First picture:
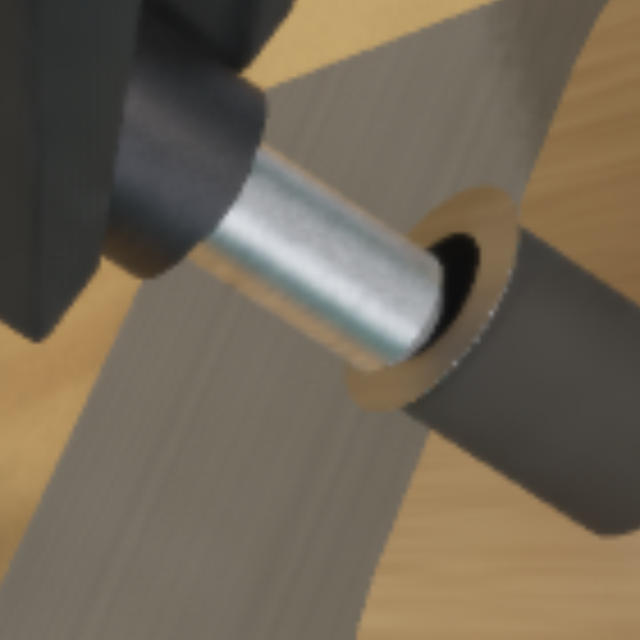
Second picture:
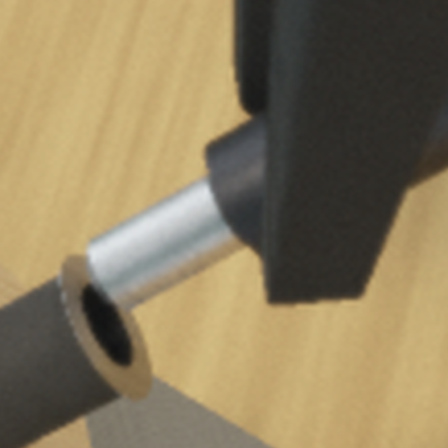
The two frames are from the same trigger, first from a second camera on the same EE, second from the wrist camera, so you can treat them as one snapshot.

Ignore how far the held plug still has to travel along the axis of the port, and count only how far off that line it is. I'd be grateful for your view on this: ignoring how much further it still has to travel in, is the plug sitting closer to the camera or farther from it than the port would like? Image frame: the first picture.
closer

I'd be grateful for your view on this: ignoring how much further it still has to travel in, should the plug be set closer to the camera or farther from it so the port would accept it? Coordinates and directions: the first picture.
farther

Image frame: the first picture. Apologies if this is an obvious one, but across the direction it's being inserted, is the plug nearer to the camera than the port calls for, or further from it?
nearer

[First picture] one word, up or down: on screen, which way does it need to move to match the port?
up
